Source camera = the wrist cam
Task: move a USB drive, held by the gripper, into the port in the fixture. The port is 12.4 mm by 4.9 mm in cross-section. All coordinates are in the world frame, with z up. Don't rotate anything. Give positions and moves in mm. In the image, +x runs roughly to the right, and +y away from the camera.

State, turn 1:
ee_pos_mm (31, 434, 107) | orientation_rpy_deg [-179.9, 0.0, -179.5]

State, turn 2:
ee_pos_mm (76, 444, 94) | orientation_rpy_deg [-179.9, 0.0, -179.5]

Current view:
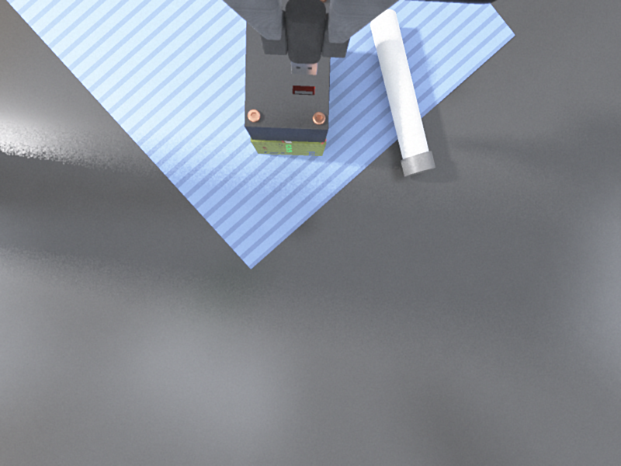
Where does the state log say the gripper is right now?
(76, 444, 94)
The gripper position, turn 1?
(31, 434, 107)
